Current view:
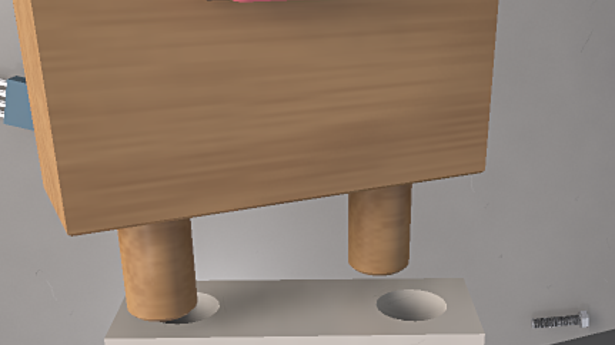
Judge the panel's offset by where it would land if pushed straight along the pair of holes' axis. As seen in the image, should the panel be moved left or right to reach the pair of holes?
Right

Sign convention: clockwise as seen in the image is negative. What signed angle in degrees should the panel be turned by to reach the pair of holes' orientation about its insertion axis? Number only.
-25

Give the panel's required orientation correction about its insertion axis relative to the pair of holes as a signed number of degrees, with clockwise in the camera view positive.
25°

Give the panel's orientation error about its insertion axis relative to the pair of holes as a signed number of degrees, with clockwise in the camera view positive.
-25°
